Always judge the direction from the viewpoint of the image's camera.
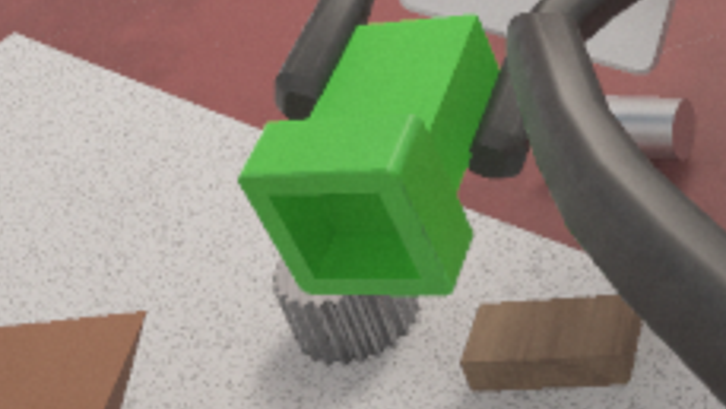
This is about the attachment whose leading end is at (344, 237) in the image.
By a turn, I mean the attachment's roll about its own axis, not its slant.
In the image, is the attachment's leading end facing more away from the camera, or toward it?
Toward
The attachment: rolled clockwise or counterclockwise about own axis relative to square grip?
Counterclockwise
